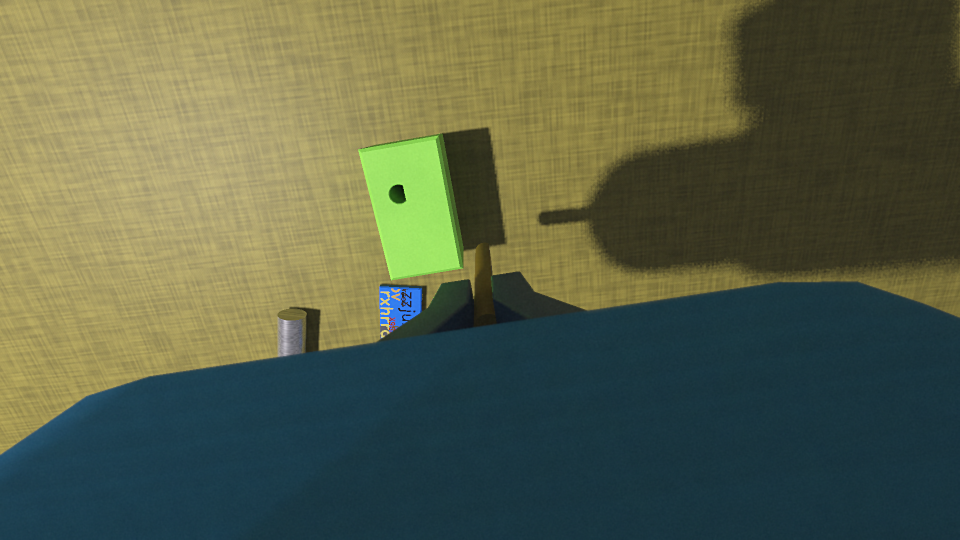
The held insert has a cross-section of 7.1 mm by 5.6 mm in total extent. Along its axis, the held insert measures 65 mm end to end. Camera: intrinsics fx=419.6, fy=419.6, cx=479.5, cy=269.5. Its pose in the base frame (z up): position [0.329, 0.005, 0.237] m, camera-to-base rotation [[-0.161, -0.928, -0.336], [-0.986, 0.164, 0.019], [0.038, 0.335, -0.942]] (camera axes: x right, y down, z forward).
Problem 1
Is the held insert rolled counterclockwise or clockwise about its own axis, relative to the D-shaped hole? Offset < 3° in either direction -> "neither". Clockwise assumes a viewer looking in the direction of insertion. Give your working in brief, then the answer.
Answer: Across its tip, its midline runs from [477, 252] to [491, 250]
Matched to the D-shaped hole, that would run from [477, 252] to [491, 250]
So it's rolled about 0°
=> neither
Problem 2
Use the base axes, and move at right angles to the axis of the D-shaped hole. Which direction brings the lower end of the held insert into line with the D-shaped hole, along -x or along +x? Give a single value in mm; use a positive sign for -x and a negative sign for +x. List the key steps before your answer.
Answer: Move right ≈ -33.3 mm, along [-0.16, -0.99, 0.00]
Move toward the bottom of the picture ≈ -20.0 mm, along [-0.99, 0.16, 0.00]
x: -33.3 × -0.16 + -20.0 × -0.99 = 25.1 mm
=> -25.1
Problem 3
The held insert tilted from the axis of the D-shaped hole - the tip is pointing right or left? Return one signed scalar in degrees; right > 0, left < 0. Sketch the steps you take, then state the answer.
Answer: Tip at [484, 251]
50 mm back along its center line: [487, 302]
If it were straight, that would be at [493, 305]
The difference has a component of 6.1 px left
At about 3.68 px/mm, that's 6.1 / 3.68 = 1.7 mm
Its tail end leans asin(1.7 / 50) = 2° that way, so its tip points right
=> +2
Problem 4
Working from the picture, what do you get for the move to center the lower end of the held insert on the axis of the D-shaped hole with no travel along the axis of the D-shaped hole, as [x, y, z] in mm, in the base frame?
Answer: [25.1, 29.6, 0.0]
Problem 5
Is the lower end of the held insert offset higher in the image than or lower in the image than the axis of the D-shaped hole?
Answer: lower
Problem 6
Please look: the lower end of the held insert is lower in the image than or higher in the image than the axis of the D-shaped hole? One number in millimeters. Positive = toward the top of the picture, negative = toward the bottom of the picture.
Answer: -20.0
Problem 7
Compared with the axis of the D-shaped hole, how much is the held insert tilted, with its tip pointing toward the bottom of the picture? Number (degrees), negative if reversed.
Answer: +1
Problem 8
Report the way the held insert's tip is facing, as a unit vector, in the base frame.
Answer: [-0.02, -0.03, -1.00]
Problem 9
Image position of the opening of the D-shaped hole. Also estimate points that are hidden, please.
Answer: [399, 194]
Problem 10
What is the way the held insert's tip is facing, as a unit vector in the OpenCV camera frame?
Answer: [0.00, -0.32, 0.95]
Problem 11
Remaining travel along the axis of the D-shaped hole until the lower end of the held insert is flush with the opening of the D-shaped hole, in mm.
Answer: Can't tell exactly from nearly end-on: about 5 to 23 mm. A look from the side would settle it.
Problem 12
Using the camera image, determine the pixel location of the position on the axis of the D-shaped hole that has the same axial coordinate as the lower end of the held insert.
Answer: [393, 200]
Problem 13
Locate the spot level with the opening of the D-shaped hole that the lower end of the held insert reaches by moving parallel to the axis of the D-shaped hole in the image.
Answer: [483, 242]
